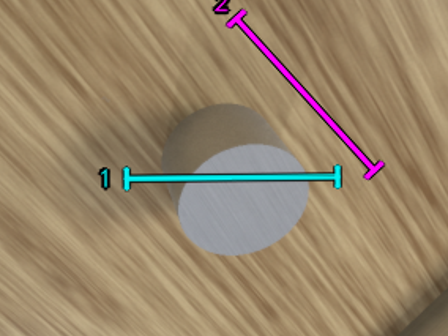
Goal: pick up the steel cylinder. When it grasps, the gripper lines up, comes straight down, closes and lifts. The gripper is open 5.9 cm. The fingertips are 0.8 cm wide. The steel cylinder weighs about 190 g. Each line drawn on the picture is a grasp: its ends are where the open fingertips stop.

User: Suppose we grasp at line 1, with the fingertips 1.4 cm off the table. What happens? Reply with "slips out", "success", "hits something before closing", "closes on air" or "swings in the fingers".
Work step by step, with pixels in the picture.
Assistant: Open fingertips: (126, 178) and (337, 176)
Way in: clear.
The fingers overlap it by 1.3 cm from their tips.
Width at the pads: 3.2 cm
Once gripped, the pads press on it head-on.
Weight: about 190 g
Center of mass: (229, 178), 0.1 cm horizontally from the middle of where it's gripped
The pads can hold that.
Answer: success
